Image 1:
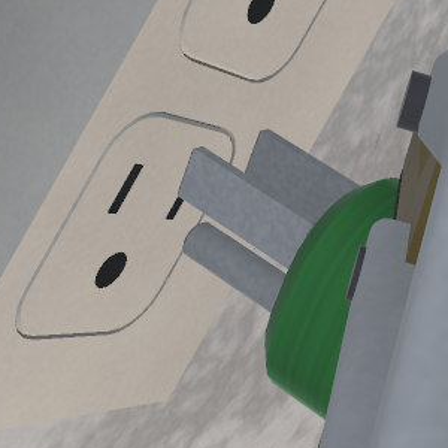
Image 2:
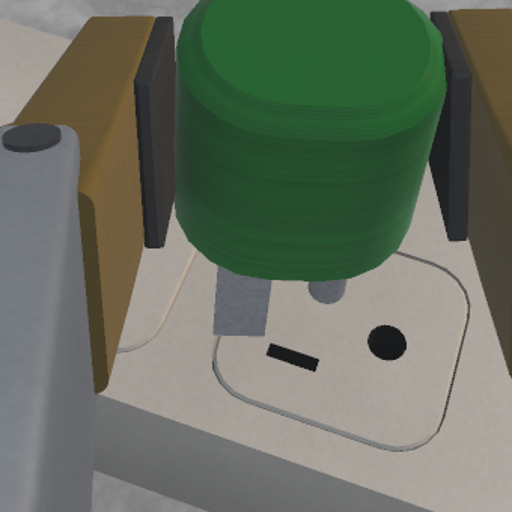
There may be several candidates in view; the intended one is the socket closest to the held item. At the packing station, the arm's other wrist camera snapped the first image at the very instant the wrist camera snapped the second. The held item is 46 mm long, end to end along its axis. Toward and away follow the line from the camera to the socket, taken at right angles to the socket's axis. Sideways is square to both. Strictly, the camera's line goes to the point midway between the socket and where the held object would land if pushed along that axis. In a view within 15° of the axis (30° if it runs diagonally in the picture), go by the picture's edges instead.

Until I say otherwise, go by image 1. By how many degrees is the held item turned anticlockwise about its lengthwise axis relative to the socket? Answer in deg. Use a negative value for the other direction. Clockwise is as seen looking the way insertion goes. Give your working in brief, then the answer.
Across its tip, its midline runs from (188, 252) to (230, 137)
Matched to the socket, that would run from (175, 255) to (242, 136)
So it's rolled about 19° anticlockwise
So: 19
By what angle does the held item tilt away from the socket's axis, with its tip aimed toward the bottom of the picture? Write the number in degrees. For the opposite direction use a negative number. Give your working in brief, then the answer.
Tip at (209, 195)
10 mm back along its center line: (273, 238)
If it were straight, that would be at (273, 238)
The difference has a component of 0.0 px toward the top of the picture
At about 8.66 px/mm, that's 0.0 / 8.66 = 0.0 mm
Its rear end leans asin(0.0 / 10) = 0° that way
So: 0
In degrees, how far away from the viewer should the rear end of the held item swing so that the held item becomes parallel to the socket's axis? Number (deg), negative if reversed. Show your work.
Tip at (209, 195)
10 mm back along its center line: (273, 238)
If it were straight, that would be at (273, 238)
The difference has a component of 0.0 px toward the viewer
At about 3.42 px/mm, that's 0.0 / 3.42 = 0.0 mm
Its rear end leans asin(0.0 / 10) = 0° that way
So: 0
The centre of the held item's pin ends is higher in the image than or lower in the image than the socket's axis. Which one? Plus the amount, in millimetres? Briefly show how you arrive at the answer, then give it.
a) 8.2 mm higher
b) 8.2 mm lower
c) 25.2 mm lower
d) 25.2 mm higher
Tip at (209, 195), socket at (134, 228)
Gap along the axis ≈ 7.7 mm
Pushed straight in, it lands at (161, 164)
Its miss has a component of 68.5 px toward the top of the picture
Scale that way ≈ 8.36 px/mm
Offset = 68.5 / 8.36 = 8.2 mm
So: a
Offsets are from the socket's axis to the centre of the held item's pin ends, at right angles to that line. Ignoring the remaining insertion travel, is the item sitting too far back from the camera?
No.
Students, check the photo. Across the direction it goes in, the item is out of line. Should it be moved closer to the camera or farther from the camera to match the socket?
Farther
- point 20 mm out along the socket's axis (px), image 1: (258, 313)
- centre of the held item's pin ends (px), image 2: (280, 288)
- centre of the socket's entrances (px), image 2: (344, 328)
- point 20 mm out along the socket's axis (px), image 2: (363, 242)
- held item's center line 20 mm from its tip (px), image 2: (293, 194)
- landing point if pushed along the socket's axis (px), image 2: (275, 319)
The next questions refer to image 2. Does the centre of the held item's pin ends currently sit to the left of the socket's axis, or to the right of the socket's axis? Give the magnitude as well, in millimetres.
9.1 mm left
